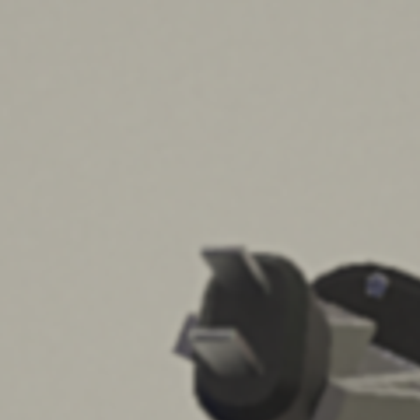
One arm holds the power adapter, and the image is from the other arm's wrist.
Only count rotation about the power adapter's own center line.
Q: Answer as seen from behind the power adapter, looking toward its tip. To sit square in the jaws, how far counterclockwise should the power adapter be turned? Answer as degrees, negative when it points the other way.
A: 25

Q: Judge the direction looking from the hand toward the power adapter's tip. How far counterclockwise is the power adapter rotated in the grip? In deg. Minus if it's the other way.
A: -25
